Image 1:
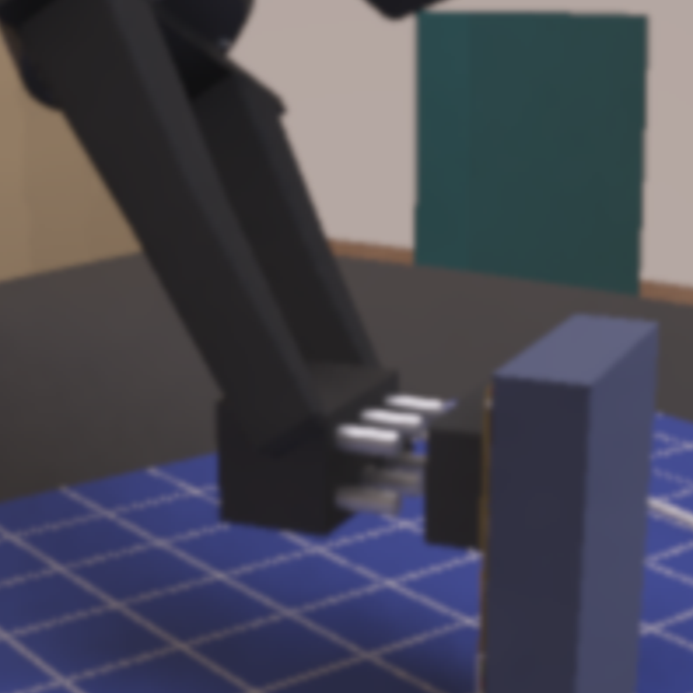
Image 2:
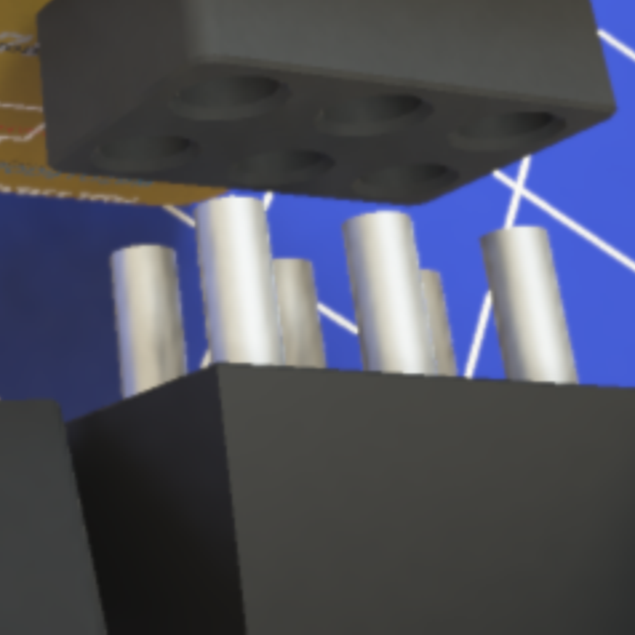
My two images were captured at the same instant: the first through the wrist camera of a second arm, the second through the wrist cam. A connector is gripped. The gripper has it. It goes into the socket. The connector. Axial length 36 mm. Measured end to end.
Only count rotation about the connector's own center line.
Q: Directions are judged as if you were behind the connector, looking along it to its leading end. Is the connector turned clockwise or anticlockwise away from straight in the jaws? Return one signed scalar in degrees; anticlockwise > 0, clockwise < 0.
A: -23
